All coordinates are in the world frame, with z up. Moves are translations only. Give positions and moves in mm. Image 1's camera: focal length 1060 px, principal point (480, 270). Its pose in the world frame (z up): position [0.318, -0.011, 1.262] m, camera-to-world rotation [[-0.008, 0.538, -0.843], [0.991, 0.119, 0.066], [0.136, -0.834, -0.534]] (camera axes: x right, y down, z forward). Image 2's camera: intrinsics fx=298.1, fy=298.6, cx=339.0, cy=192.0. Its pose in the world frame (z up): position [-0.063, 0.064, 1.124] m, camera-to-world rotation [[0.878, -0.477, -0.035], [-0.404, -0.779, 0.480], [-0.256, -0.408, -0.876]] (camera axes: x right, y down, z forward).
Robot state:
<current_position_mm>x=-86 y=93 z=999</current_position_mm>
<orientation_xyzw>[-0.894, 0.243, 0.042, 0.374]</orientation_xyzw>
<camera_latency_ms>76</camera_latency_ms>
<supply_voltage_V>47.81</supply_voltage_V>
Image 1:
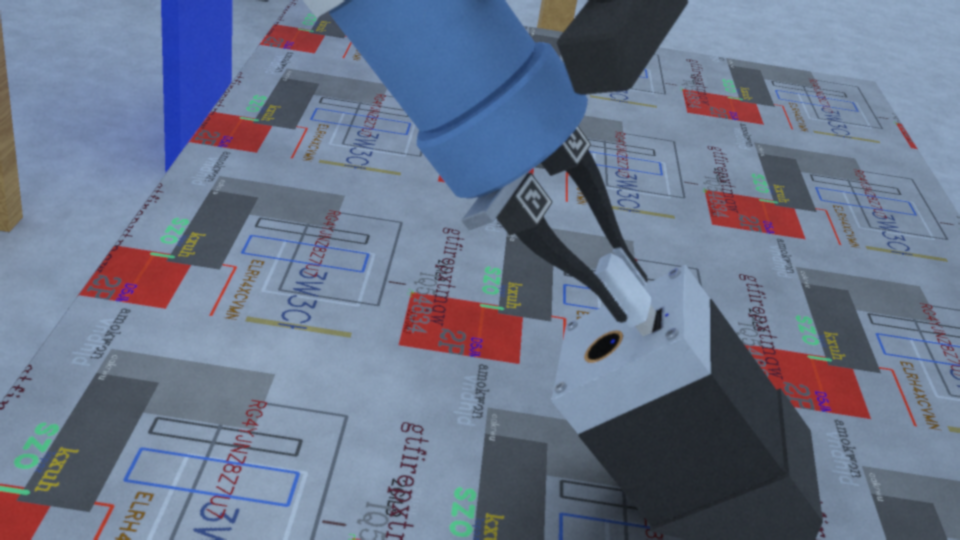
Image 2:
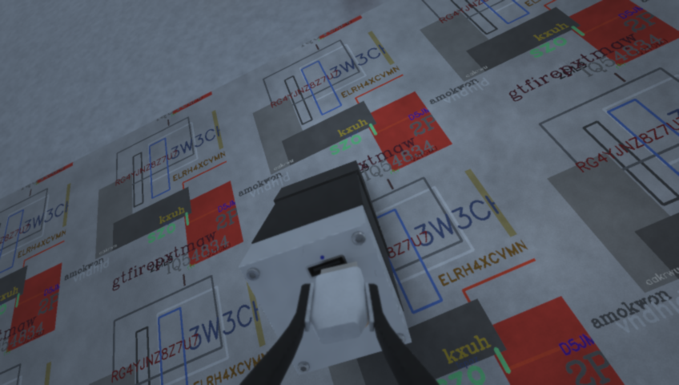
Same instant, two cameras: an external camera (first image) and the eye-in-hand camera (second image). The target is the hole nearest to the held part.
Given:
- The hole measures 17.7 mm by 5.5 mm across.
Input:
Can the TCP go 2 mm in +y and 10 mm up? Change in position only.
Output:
x=0 y=2 z=10
